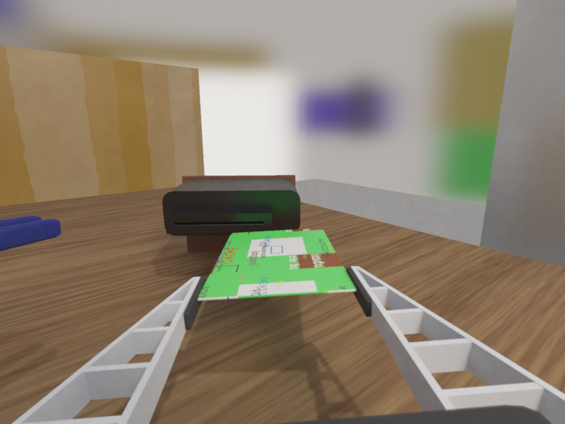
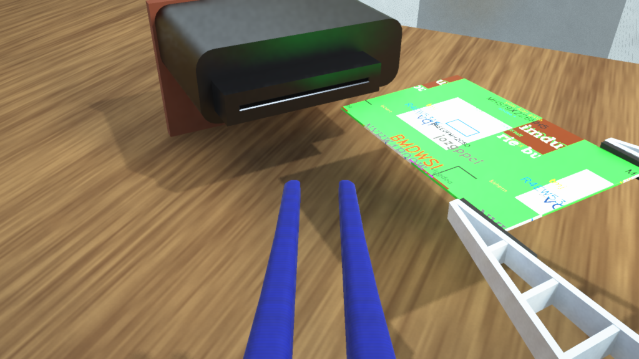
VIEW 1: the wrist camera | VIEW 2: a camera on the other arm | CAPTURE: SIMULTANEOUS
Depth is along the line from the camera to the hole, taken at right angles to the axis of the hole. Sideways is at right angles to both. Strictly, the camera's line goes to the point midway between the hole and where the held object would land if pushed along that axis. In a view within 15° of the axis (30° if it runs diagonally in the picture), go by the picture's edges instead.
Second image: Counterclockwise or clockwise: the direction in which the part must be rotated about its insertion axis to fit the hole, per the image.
clockwise

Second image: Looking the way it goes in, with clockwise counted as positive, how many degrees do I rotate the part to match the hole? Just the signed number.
+3

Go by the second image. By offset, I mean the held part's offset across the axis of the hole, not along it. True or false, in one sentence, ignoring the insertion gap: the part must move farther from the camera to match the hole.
False, it must not move farther from the camera.

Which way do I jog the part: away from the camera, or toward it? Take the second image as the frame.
toward

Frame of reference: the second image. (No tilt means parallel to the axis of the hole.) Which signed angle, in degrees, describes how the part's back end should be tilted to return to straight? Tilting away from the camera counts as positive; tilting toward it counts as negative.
+3°

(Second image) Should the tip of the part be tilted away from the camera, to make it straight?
No

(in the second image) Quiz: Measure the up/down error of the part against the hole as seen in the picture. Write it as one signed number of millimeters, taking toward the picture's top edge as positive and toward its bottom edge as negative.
+22.0 mm

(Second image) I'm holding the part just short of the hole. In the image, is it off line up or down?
up

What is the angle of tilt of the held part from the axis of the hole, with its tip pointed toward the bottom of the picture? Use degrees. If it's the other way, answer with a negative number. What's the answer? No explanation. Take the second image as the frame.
1

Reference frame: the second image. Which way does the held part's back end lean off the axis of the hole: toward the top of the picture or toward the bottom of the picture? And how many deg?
Up, 1°
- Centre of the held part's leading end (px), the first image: (276, 231)
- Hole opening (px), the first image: (219, 223)
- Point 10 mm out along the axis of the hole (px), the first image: (216, 228)
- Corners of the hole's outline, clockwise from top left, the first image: (175, 222), (261, 221), (261, 224), (175, 225)
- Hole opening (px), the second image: (307, 93)
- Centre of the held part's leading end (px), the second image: (401, 91)
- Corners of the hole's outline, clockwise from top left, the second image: (242, 105), (367, 78), (367, 81), (242, 109)
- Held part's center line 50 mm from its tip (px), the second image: (488, 145)
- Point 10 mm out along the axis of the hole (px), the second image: (320, 103)
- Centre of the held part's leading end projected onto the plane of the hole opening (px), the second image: (385, 80)
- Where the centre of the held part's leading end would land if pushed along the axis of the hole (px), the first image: (276, 225)

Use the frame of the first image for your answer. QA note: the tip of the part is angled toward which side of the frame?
Right
